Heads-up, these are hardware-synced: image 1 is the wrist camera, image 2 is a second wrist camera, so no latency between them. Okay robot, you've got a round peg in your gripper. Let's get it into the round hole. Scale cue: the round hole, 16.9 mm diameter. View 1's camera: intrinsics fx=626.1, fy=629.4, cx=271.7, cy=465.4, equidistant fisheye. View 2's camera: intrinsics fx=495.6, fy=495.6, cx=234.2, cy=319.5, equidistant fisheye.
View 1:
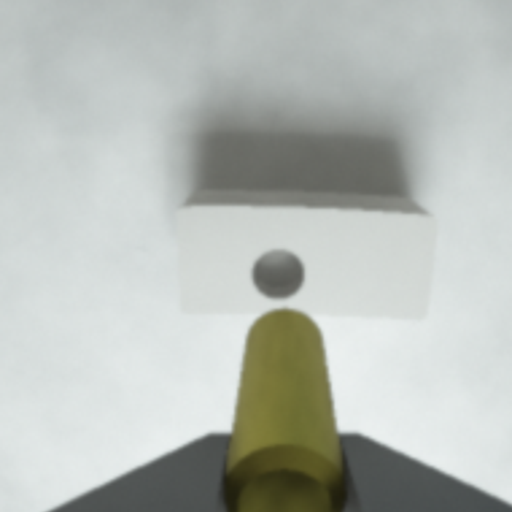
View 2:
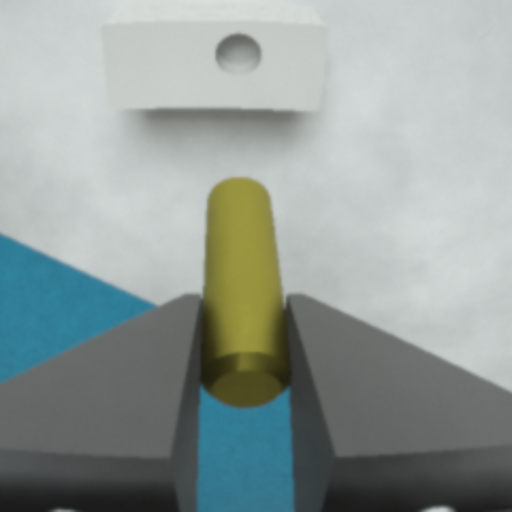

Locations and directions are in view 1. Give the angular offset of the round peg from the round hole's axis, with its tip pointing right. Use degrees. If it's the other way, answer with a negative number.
1.0
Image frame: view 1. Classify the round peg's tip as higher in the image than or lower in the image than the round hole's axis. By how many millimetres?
Higher, 9.9 mm
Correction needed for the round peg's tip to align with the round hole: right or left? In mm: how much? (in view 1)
Left, 0.4 mm
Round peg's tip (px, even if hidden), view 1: [284, 341]
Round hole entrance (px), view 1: [278, 274]
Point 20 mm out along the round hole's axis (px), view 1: [279, 293]
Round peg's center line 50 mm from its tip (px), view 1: [284, 494]
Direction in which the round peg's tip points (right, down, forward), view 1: [0.02, -0.54, 0.84]
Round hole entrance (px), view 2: [238, 55]
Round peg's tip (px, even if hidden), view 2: [238, 199]
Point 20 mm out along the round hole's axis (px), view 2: [238, 71]
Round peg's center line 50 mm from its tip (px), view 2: [246, 375]
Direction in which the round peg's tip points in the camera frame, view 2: [-0.02, -0.74, 0.67]
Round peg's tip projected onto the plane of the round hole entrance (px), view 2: [237, 79]
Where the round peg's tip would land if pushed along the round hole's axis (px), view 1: [279, 244]
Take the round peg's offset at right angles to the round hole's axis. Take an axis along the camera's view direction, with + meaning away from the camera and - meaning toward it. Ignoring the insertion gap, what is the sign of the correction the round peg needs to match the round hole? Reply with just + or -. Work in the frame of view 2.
-
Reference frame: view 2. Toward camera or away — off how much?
9.9 mm away from the camera.
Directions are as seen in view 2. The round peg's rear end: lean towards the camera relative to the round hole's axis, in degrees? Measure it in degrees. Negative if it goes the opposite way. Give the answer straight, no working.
-0.6
